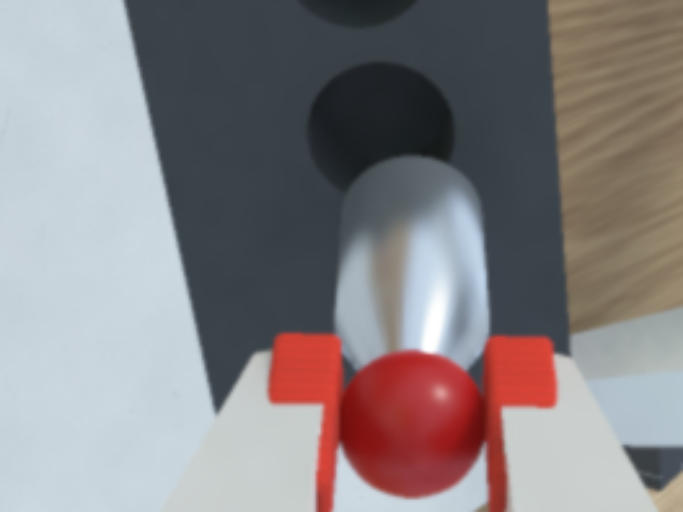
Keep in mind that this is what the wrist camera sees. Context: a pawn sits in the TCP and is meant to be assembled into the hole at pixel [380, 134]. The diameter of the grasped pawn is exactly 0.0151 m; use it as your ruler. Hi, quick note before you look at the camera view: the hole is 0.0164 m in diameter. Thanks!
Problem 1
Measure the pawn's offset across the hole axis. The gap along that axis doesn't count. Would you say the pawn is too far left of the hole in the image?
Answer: No
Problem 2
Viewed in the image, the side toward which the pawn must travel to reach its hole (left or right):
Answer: Left
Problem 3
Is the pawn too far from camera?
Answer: Yes
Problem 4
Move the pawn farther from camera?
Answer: No
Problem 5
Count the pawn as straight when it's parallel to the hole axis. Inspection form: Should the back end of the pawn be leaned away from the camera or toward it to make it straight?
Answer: The back end should be leaned 7° toward the camera.
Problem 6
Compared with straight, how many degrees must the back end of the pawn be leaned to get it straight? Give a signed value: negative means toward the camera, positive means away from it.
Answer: -7°
